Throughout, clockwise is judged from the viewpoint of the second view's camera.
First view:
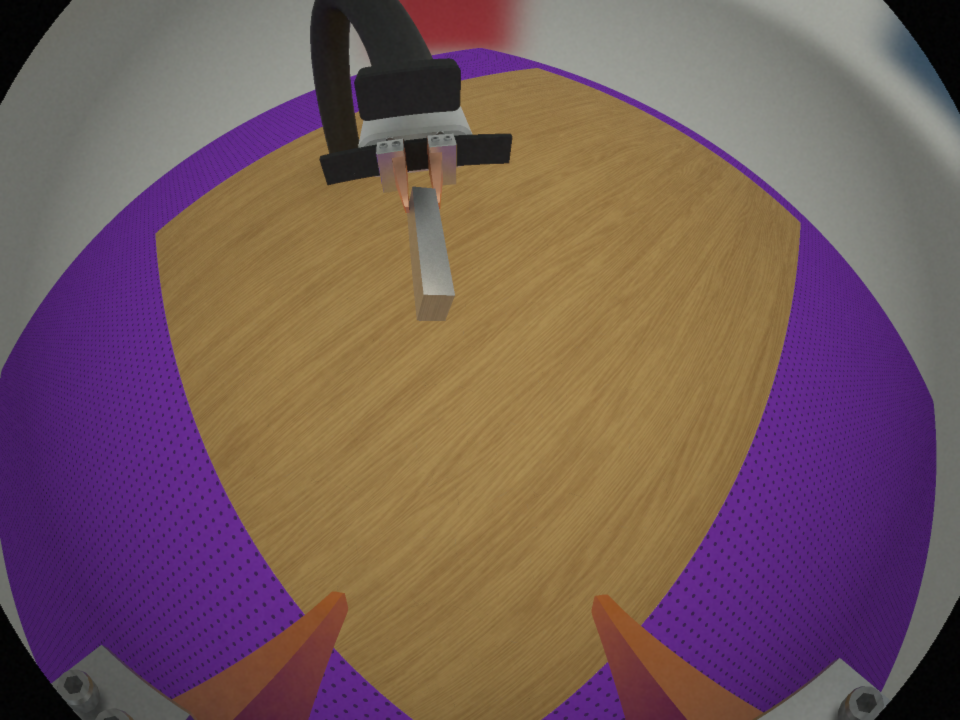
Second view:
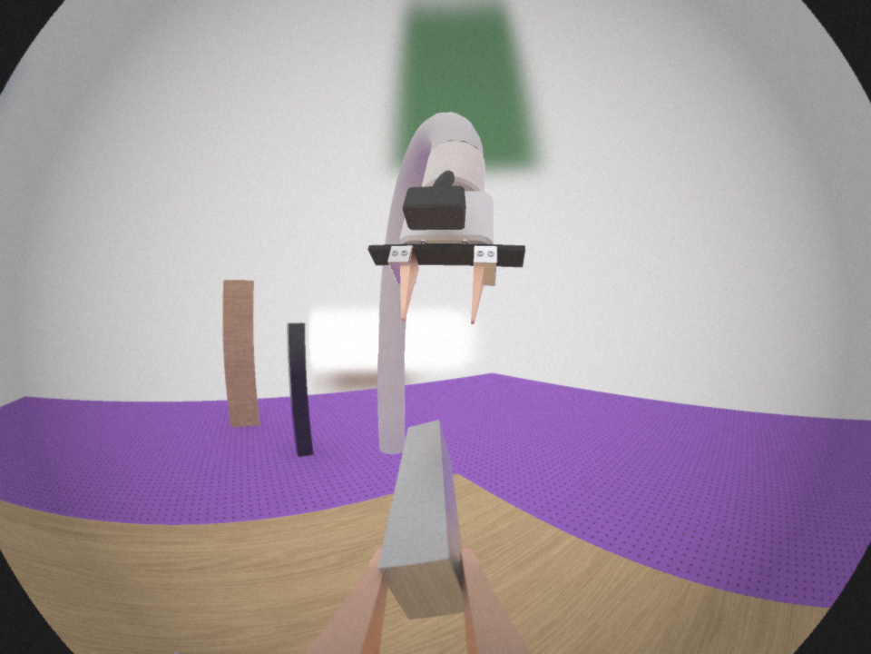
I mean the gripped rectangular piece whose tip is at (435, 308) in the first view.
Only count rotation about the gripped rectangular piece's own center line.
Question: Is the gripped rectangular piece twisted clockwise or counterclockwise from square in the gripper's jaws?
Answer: Counterclockwise
